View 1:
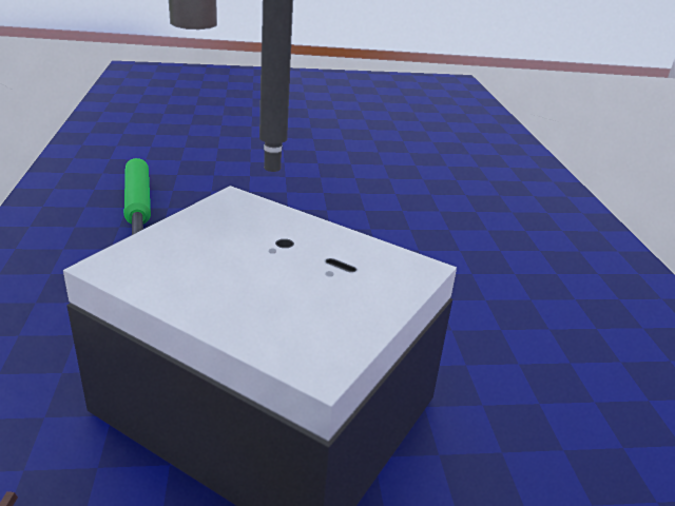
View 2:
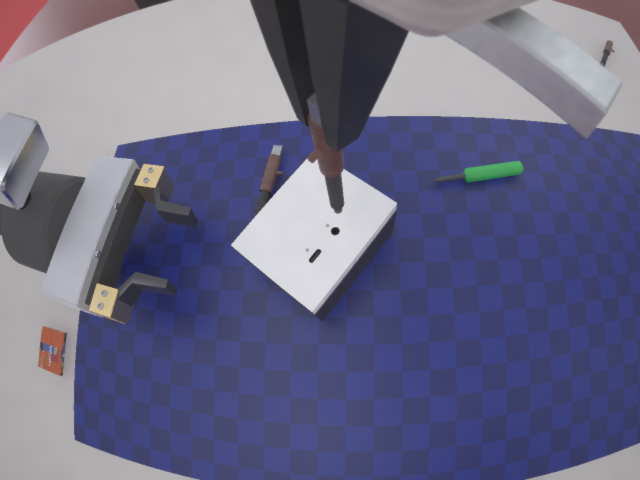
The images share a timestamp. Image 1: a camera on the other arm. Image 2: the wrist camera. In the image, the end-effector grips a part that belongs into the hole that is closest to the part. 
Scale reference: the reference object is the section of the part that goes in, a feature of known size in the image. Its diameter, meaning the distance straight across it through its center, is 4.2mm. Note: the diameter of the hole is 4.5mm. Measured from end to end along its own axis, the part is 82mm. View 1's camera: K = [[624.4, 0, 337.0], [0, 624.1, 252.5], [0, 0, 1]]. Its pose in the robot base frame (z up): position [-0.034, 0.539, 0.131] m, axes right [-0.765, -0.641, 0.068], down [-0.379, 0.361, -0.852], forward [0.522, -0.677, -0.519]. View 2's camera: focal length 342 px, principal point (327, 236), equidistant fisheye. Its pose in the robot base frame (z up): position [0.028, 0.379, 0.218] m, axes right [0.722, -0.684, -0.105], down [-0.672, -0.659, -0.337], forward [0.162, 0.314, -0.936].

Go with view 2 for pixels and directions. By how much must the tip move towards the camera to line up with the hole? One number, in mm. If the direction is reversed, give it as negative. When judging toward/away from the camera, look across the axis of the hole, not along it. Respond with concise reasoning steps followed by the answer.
View 2: tip at (338, 209), hole at (335, 231)
View 1: tip at (272, 168), hole at (284, 243)
Let g be the gap along the axis, d the offset away from view 2's camera, and s the offset to the right in view 2
s ≈ 3.6 mm
In view 2 it looks 9.7 mm out along the axis: 0.36 g + 0.93 d - 0.03 s = 9.7
In view 1 it looks 18.6 mm out along the axis: 0.86 g - 0.12 d + 0.5 s = 18.6
Solving: g = 19.9 mm, d = 2.8 mm
Answer: 2.8
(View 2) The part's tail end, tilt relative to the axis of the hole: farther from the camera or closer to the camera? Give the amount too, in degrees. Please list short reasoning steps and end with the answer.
Tip at (338, 209)
50 mm back along its center line: (329, 154)
If it were straight, that would be at (327, 152)
The difference has a component of 2.3 px closer to the camera
At about 2.31 px/mm, that's 2.3 / 2.31 = 1.0 mm
Its tail end leans asin(1.0 / 50) = 1° that way, so its tip points farther from the camera
Answer: 1° closer
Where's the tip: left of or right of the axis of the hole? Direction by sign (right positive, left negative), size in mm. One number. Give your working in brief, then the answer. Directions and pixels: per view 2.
Tip at (338, 209), hole at (335, 231)
Gap along the axis ≈ 19.9 mm
Pushed straight in, it lands at (340, 224)
Its miss has a component of 6.8 px right
Scale that way ≈ 1.86 px/mm
Offset = 6.8 / 1.86 = 3.7 mm
Answer: 3.7
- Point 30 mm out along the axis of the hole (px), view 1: (287, 134)
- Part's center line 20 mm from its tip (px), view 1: (275, 88)
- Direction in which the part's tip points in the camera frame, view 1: [-0.08, 0.86, 0.50]
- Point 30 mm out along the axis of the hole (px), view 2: (329, 208)
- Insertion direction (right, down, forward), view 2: [0.10, 0.34, 0.94]
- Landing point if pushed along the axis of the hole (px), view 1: (271, 237)
